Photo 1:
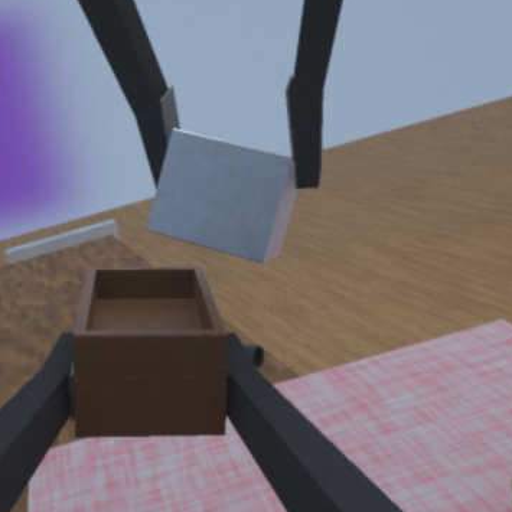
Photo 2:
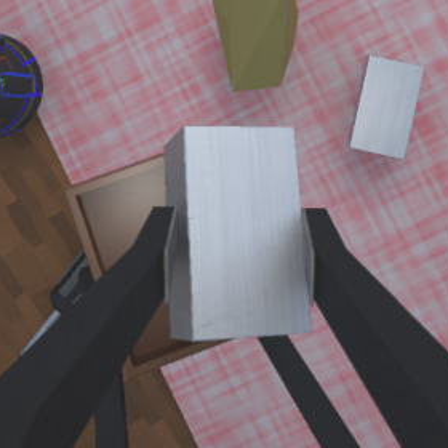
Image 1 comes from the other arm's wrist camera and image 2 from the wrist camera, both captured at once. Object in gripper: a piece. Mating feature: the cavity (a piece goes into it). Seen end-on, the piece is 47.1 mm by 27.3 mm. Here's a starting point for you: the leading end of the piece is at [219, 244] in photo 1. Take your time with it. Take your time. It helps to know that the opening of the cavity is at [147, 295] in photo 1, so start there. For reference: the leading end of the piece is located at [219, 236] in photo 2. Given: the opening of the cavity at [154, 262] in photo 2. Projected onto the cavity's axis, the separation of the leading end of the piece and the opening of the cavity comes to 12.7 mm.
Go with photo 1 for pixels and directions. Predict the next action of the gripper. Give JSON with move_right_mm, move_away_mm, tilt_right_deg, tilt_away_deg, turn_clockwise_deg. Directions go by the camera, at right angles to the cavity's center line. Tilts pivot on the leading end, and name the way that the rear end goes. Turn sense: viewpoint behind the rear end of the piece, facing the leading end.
{"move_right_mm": -18.4, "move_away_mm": -3.8, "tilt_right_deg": -15, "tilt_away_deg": -9, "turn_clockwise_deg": -18}
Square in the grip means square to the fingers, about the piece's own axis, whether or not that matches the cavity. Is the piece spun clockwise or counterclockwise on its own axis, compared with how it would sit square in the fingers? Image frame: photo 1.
counterclockwise
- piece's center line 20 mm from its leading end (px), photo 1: [240, 168]
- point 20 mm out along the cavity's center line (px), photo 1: [147, 218]
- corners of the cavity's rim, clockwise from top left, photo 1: [95, 269], [194, 268], [214, 329], [85, 330]
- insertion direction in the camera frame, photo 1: [0.00, 0.98, 0.18]
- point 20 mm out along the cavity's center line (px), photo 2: [152, 276]
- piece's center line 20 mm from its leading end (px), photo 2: [241, 228]
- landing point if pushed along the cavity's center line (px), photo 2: [216, 230]
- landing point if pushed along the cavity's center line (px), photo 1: [219, 292]
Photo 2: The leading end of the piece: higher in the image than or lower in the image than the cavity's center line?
higher
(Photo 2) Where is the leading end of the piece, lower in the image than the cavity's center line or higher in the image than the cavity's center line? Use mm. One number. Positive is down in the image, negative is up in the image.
-8.4
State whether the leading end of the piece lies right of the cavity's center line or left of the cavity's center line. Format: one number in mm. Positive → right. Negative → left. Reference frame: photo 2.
16.8
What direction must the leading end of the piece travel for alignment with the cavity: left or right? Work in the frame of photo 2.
left
